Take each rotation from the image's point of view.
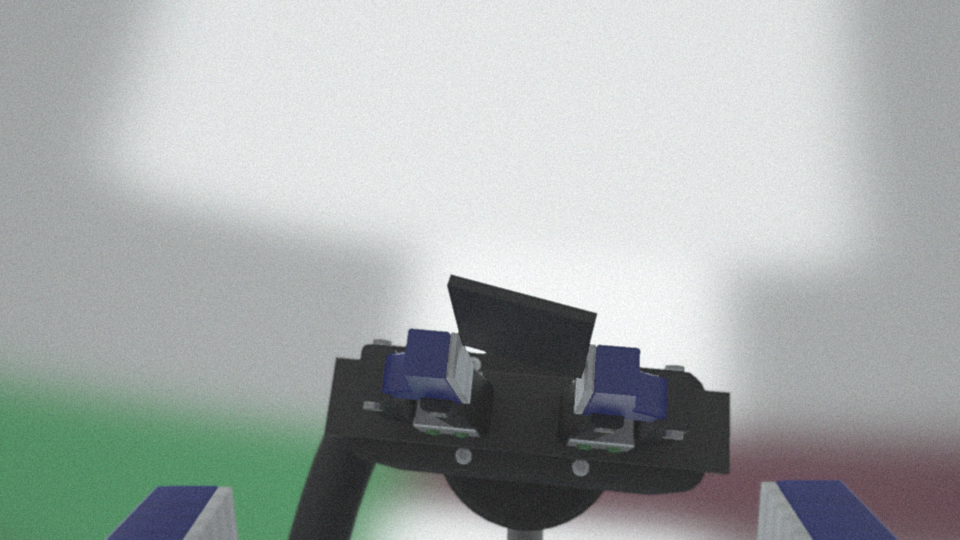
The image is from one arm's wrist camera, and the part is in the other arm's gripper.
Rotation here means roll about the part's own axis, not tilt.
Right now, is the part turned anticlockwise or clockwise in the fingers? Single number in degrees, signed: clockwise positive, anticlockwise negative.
11.0

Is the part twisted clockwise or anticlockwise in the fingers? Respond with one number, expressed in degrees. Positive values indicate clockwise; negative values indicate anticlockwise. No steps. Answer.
11.0
